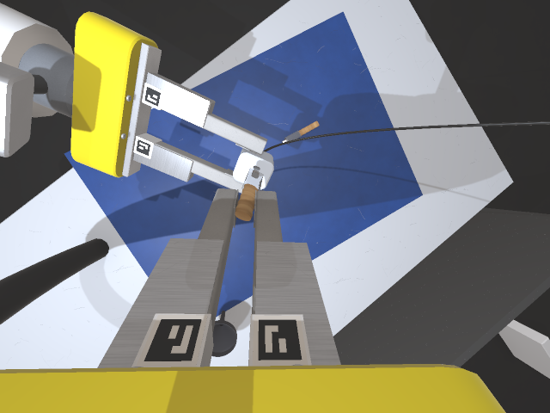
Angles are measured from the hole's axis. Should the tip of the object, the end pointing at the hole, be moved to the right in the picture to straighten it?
No
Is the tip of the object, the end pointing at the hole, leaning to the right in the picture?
Yes
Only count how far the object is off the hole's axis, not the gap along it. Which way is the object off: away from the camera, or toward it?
away
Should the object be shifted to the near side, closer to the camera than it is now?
Yes
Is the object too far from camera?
Yes
